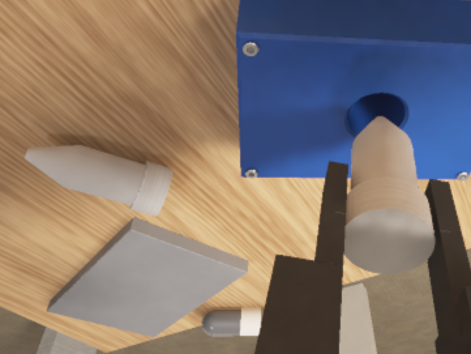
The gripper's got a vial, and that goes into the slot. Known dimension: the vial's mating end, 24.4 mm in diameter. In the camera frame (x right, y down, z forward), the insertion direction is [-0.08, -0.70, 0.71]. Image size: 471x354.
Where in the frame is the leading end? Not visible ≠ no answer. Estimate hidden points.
(380,122)
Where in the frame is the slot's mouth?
(376,118)
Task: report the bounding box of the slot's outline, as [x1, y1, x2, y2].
[347, 95, 405, 139]
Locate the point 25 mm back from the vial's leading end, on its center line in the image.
(382,154)
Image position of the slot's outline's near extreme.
(371,96)
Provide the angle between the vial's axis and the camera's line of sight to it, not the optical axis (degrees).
31
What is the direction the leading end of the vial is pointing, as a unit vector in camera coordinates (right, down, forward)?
[0.08, -0.56, 0.82]
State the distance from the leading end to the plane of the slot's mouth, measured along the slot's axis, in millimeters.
1.8
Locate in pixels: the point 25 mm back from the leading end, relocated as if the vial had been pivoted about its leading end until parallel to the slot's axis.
(390,162)
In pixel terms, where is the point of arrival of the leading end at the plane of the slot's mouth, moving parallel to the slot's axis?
(379,119)
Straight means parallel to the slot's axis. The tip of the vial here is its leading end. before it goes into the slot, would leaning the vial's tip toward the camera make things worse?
no
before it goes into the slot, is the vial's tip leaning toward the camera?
no
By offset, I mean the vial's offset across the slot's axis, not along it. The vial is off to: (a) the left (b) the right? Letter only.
b
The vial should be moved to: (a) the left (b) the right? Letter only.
a
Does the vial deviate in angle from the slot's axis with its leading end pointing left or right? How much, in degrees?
6 degrees right
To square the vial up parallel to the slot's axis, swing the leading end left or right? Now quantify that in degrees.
6 degrees left
